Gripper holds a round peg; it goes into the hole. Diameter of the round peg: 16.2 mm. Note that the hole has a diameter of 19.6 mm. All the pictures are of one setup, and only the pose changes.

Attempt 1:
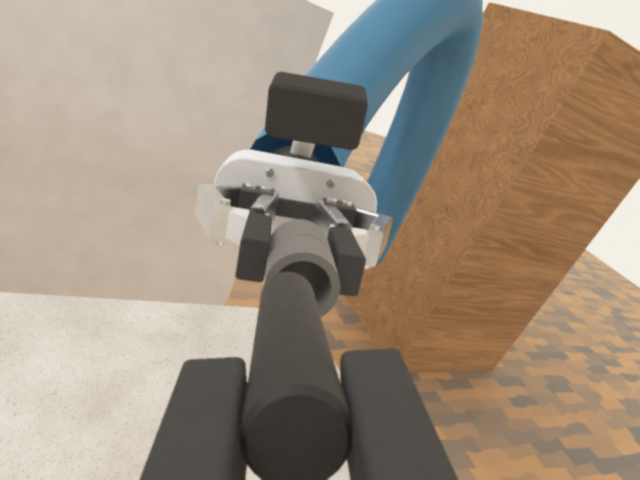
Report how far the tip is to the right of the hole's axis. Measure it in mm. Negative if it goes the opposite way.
-5
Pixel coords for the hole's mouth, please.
[302, 288]
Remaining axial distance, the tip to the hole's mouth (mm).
13 mm

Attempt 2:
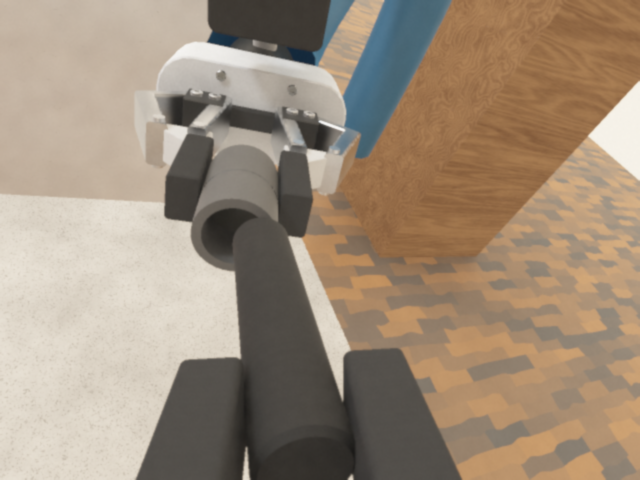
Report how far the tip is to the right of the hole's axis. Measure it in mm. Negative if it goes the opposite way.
8
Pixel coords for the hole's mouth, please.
[234, 237]
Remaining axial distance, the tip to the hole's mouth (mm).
3 mm

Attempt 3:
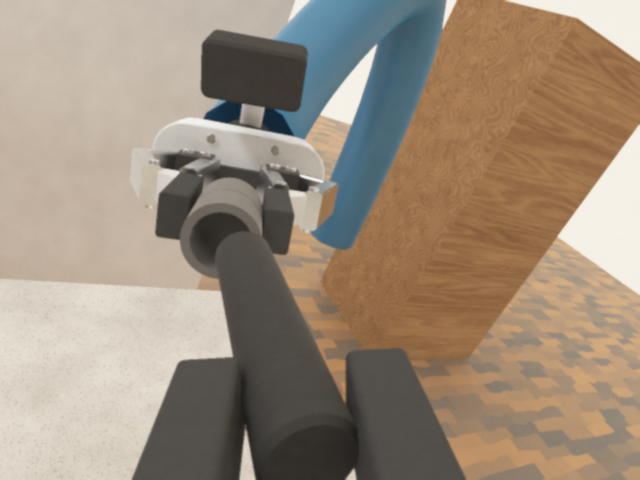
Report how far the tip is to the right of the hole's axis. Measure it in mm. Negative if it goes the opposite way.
7
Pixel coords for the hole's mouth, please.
[221, 242]
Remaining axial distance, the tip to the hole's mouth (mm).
13 mm

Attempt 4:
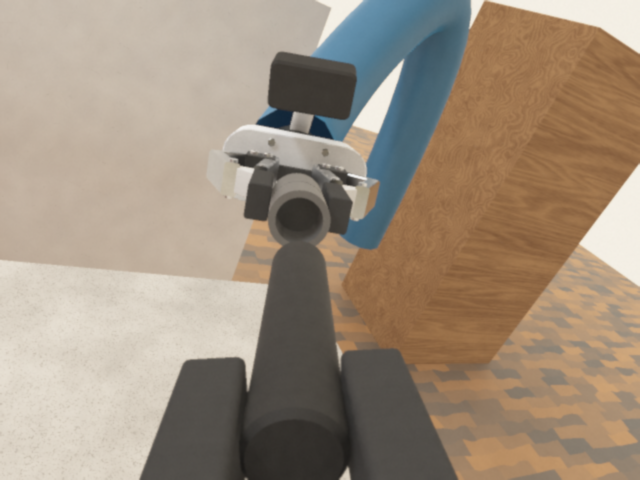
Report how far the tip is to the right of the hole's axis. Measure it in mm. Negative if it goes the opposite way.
-2
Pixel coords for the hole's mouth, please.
[299, 221]
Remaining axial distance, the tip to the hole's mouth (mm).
51 mm

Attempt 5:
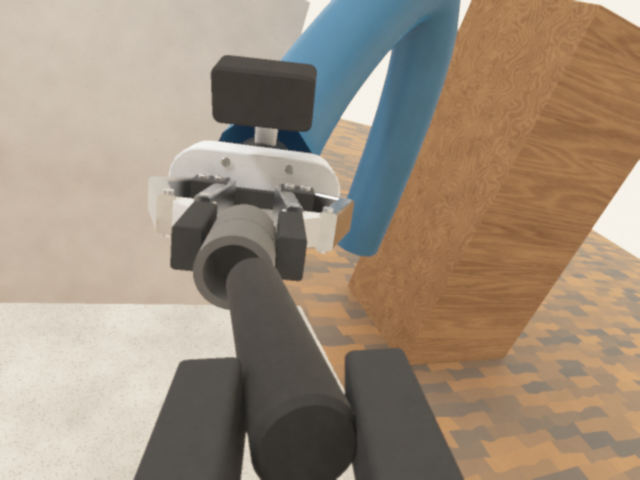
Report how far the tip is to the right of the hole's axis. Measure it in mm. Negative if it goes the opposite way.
6
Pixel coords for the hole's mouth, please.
[233, 274]
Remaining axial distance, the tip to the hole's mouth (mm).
8 mm

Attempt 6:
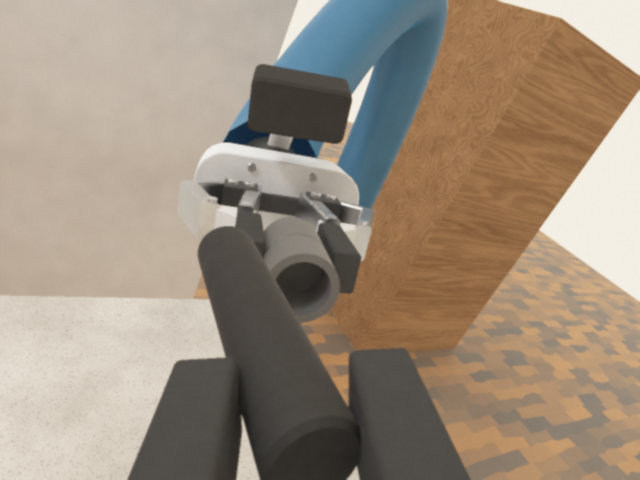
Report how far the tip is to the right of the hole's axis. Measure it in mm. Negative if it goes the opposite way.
-22
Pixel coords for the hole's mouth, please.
[302, 289]
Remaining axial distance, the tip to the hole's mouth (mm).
12 mm

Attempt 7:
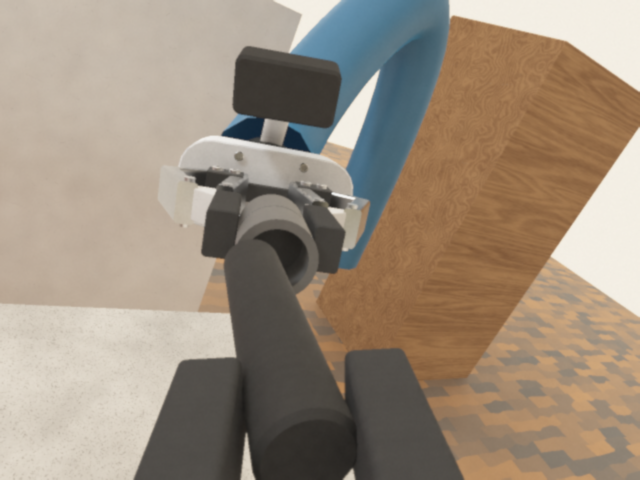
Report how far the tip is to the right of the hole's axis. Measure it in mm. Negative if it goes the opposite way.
-8
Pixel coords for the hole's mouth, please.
[276, 260]
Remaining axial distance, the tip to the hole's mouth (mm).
1 mm

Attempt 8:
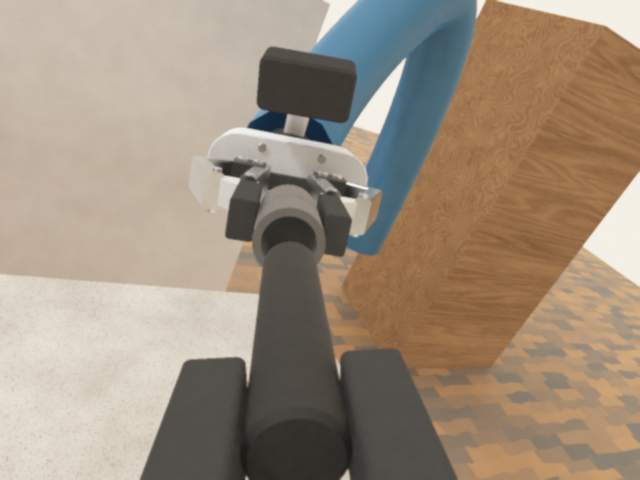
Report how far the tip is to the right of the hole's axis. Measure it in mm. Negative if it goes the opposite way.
0
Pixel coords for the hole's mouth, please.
[289, 243]
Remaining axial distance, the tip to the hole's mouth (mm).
22 mm
